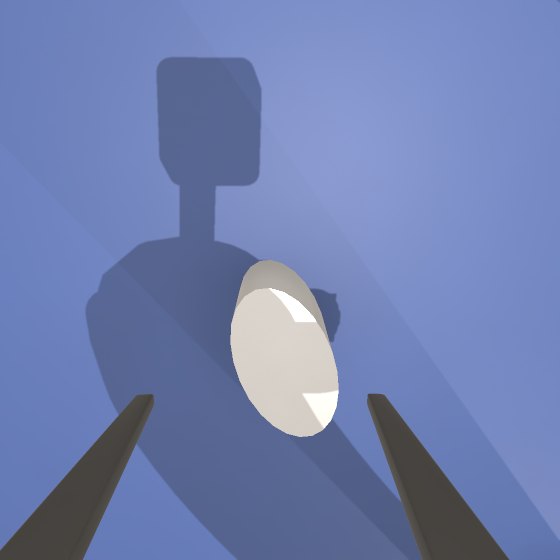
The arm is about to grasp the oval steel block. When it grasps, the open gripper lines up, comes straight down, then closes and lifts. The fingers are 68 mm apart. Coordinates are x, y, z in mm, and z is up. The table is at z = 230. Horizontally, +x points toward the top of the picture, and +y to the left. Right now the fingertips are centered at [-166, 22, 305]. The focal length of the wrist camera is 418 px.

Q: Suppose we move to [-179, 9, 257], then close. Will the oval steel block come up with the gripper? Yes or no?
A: Yes

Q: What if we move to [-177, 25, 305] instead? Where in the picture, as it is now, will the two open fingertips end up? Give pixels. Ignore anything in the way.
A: [148, 427] and [357, 426]

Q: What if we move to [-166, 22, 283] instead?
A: [170, 365] and [354, 365]

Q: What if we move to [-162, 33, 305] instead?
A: [117, 389] and [332, 388]

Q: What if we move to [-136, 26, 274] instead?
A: [159, 280] and [344, 281]

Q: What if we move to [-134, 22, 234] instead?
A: [190, 249] and [339, 249]

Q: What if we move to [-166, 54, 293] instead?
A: [72, 379] and [269, 379]

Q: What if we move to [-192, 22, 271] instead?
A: [181, 408] and [346, 407]
